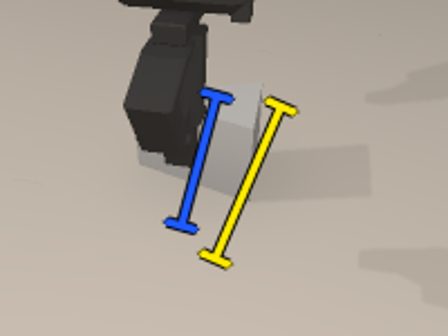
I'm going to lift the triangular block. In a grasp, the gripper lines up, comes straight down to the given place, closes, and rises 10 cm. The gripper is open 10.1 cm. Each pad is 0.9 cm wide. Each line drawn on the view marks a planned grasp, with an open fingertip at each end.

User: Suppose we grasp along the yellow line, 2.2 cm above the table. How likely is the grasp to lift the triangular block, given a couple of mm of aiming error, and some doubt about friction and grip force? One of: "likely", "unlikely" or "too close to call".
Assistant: unlikely
